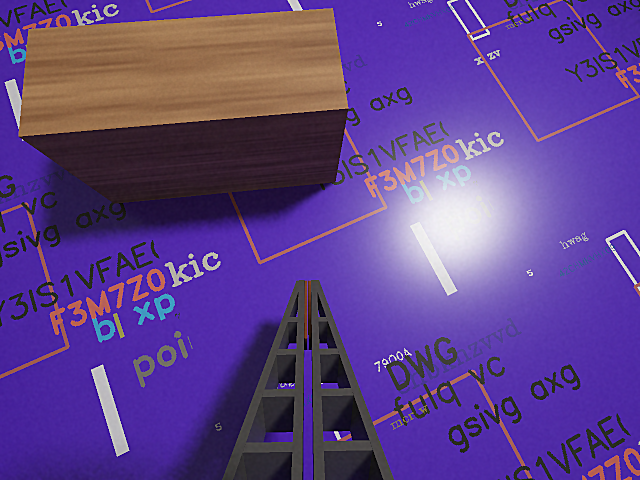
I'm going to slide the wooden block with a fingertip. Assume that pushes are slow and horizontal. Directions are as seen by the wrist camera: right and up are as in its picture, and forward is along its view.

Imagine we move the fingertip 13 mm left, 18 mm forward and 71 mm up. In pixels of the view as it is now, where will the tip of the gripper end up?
(279, 116)

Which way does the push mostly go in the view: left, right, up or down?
up

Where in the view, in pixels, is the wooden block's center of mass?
(208, 119)

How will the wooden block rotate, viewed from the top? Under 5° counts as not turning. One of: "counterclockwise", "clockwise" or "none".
counterclockwise

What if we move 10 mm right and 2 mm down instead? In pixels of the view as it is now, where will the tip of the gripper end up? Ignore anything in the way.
(334, 290)

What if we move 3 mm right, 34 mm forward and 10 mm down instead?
(315, 299)

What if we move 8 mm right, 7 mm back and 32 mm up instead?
(328, 201)
